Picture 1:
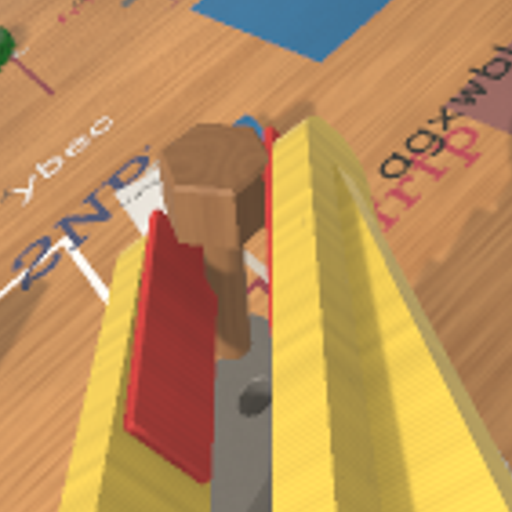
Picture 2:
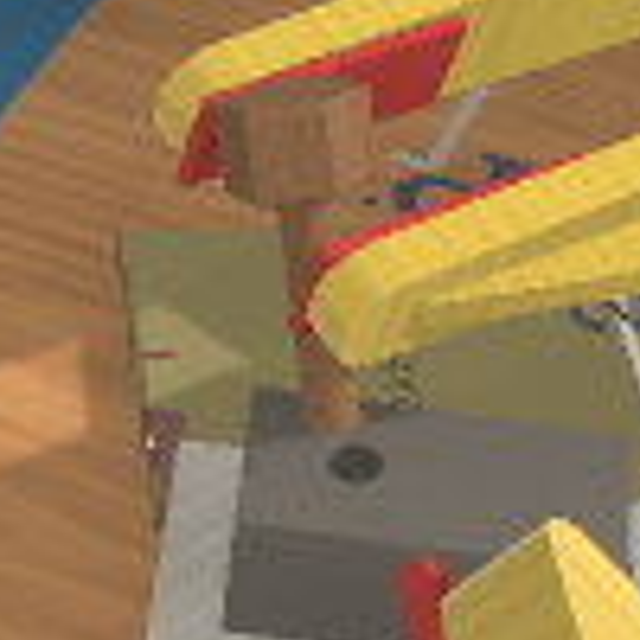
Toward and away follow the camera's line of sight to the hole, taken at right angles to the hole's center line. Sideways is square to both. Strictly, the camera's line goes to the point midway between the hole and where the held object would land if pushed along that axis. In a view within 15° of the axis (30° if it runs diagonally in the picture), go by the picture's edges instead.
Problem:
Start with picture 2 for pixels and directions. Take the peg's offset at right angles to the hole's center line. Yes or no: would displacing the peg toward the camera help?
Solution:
No

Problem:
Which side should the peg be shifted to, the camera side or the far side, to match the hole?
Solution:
The far side, 2.1 mm.

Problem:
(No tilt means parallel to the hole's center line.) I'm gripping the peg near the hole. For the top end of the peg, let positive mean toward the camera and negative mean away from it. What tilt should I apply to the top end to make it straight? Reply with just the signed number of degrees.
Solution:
21

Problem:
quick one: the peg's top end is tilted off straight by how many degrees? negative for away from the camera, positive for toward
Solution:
-21°

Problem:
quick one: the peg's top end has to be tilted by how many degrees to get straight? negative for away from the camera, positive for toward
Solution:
+21°

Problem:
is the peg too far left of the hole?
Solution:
yes

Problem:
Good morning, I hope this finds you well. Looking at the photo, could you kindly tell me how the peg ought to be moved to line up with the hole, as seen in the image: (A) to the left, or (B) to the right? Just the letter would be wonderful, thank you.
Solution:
B

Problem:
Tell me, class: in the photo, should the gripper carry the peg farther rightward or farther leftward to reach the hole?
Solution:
It should carry it farther rightward.

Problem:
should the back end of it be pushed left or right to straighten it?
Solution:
right
